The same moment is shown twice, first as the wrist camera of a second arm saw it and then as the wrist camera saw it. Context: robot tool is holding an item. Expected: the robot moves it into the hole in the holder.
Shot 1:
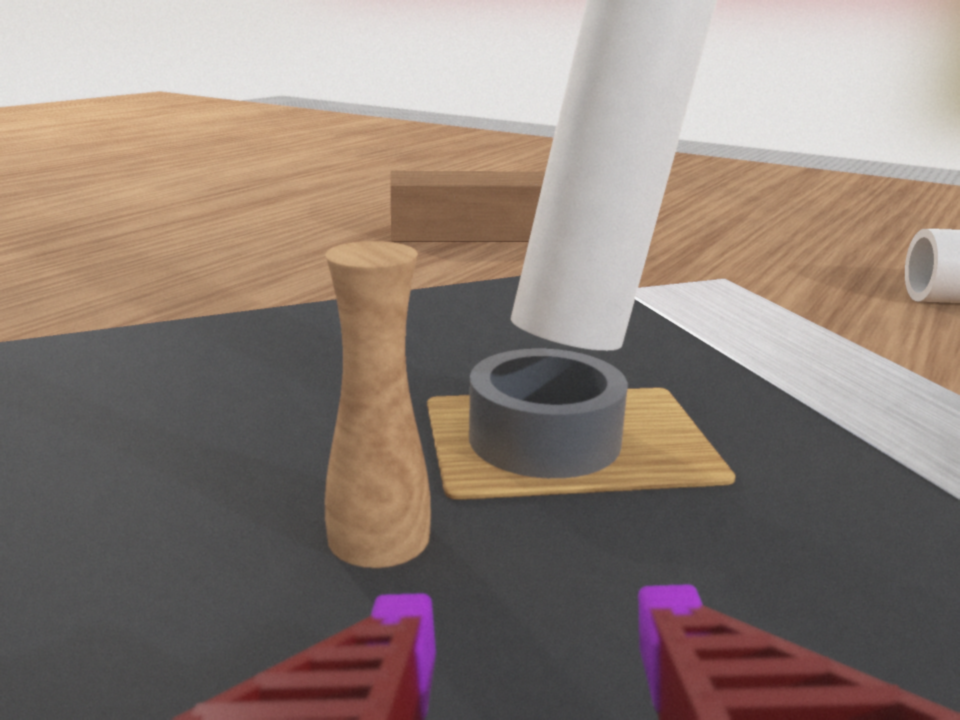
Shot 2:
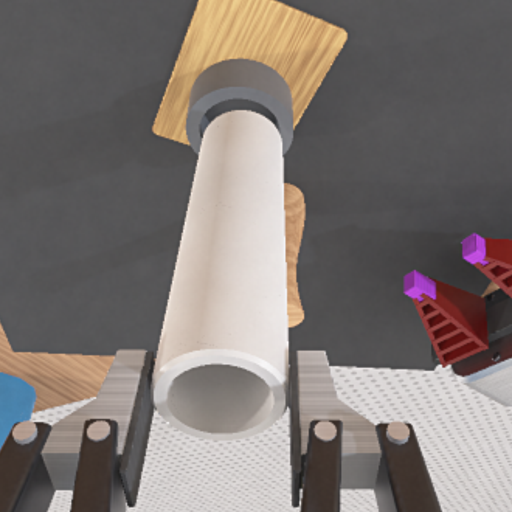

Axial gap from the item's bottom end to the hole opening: 1.50 cm
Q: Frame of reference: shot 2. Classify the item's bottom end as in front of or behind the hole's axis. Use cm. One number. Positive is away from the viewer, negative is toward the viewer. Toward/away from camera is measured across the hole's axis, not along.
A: -0.42
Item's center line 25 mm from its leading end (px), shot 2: (239, 178)
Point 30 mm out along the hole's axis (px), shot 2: (237, 180)
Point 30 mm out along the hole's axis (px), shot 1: (554, 282)
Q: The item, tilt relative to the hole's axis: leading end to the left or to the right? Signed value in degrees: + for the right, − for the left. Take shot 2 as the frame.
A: 1
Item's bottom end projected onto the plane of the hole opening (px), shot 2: (243, 124)
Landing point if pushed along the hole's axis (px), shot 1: (562, 378)
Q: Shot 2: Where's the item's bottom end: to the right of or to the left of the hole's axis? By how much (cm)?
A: Right, 0.13 cm
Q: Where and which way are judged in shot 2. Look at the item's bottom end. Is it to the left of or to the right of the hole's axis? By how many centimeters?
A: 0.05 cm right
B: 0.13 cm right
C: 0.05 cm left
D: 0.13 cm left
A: B
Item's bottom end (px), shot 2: (242, 147)
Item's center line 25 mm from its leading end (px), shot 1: (587, 247)
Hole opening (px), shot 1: (548, 378)
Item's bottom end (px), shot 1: (566, 331)
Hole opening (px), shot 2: (239, 132)
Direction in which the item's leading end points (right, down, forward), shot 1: [-0.21, 0.94, 0.27]
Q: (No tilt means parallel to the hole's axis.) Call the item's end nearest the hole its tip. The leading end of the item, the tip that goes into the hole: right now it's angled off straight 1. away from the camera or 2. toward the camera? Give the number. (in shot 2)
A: 1
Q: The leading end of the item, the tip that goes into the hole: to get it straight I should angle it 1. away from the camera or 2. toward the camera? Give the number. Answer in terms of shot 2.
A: 2
